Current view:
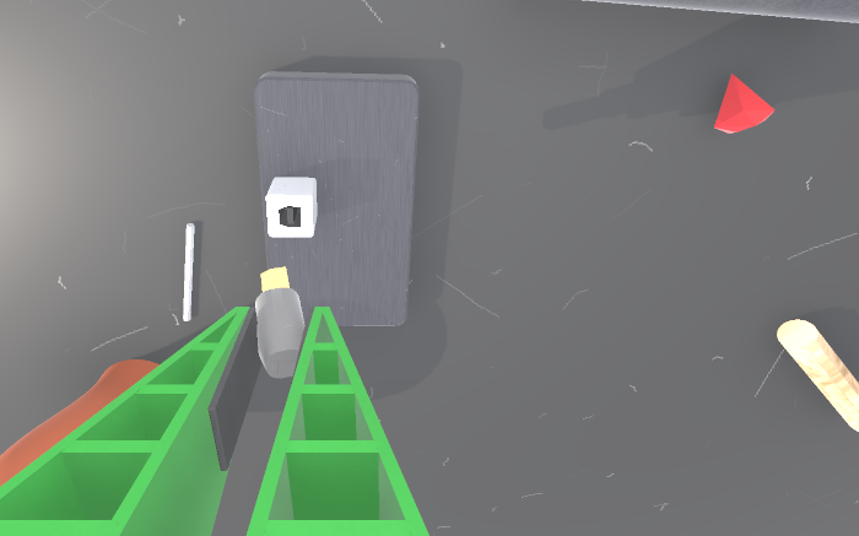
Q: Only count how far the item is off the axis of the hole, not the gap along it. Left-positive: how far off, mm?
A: -0.9 mm
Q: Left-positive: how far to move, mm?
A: 0.9 mm
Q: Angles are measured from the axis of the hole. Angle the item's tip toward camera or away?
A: toward
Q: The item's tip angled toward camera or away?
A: away
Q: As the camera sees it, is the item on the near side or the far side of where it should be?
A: the far side
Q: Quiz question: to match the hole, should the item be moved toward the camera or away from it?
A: Toward it
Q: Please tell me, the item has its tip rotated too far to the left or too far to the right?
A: Too far to the left.
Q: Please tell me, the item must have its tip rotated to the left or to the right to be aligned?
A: To the right.
